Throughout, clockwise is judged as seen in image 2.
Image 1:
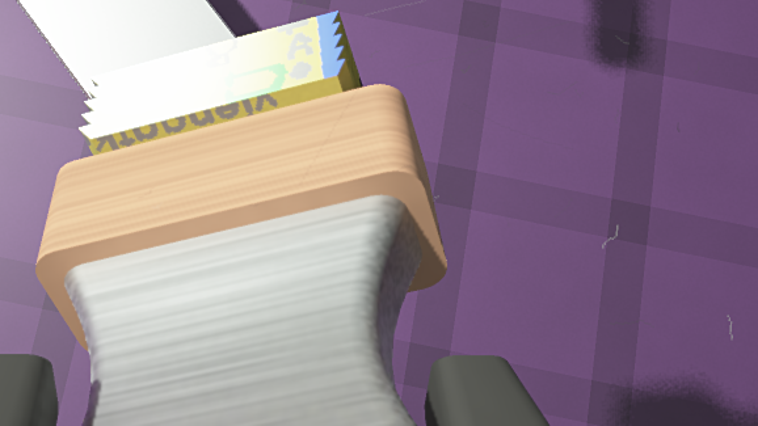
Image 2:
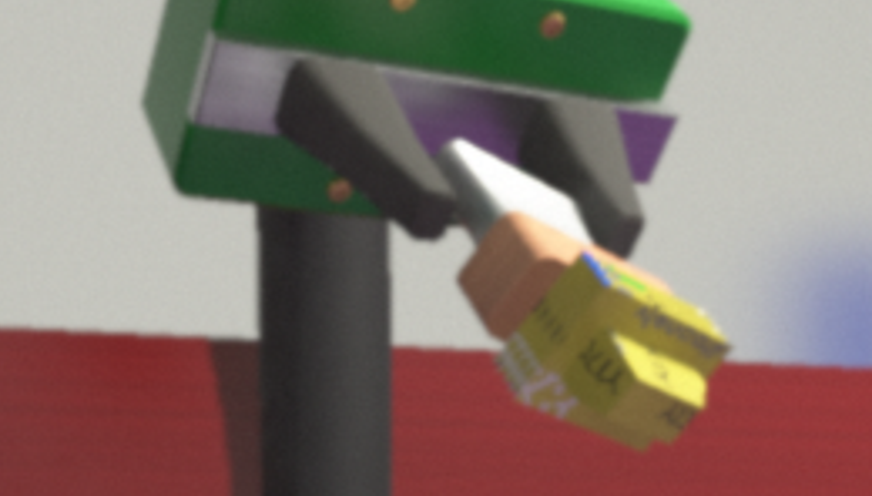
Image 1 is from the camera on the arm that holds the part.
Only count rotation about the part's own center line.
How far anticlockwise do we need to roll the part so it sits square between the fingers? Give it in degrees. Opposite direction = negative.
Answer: 19
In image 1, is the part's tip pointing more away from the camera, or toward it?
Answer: Away
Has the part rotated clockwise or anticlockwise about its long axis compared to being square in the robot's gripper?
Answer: Clockwise
